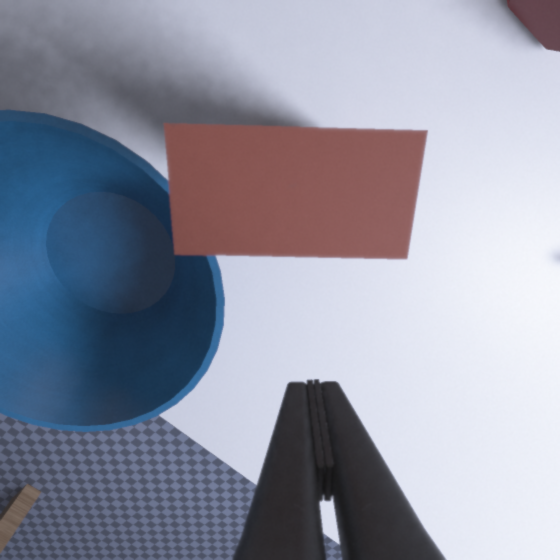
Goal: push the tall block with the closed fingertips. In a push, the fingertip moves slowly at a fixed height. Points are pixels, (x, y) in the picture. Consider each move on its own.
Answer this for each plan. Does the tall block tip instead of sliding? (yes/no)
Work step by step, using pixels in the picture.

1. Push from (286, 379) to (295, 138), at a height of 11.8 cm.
Center of mass: (286, 169)
The push is 11.8 cm up, and the edge of the base is 1.2 cm past the center of mass.
Tipping takes table friction over about 0.1, and most tables have more.
Answer: yes

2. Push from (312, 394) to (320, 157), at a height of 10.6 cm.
Center of mass: (286, 169)
The push is 10.6 cm up, and the edge of the base is 1.3 cm past the center of mass.
Tipping takes table friction over about 0.1, and most tables have more.
Answer: yes
